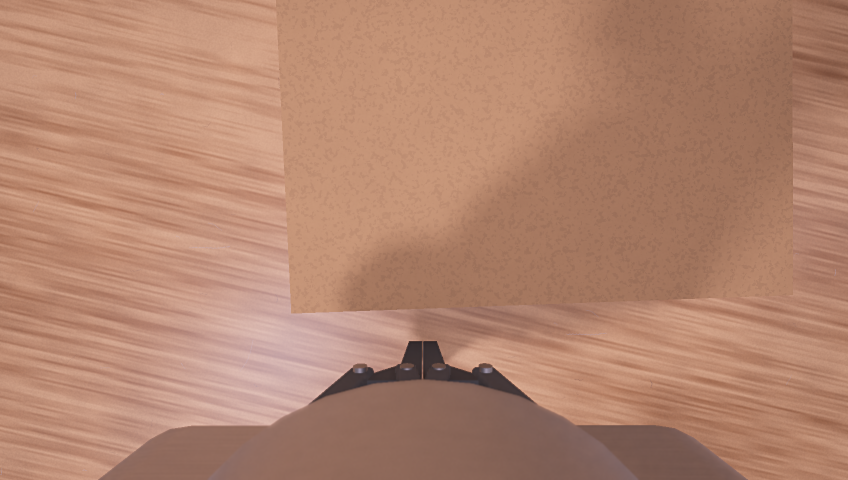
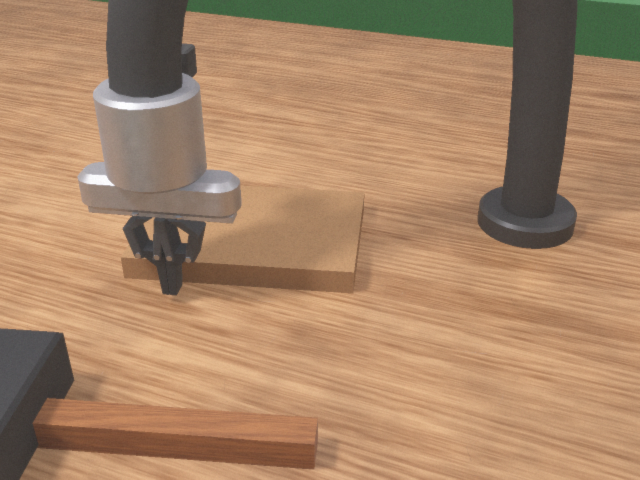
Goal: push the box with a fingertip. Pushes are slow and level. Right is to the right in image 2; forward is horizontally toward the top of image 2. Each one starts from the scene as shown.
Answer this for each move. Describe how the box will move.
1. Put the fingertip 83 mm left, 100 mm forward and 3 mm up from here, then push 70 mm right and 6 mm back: It slides along with almost no turn.
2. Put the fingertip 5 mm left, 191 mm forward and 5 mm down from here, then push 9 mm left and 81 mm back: It slides, and turns counterclockwise by about 25° (seen from above).
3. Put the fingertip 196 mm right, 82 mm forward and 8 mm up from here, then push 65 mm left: It slides along with almost no turn.
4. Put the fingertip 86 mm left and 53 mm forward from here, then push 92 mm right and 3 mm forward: It slides, and turns counterclockwise by about 5° (seen from above).
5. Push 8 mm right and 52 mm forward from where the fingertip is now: It slides, and turns clockwise by about 10° (seen from above).
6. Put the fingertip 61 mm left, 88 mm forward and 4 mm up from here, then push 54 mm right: It slides along with almost no turn.
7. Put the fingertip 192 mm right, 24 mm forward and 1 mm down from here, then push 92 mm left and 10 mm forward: It slides, and turns clockwise by about 10° (seen from above).
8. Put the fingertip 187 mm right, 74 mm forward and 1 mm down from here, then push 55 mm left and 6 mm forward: It slides along with almost no turn.
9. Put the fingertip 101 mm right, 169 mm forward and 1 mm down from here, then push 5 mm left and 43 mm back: It slides, and turns clockwise by about 10° (seen from above).
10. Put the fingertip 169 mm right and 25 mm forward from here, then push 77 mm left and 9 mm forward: It slides, and turns clockwise by about 15° (seen from above).
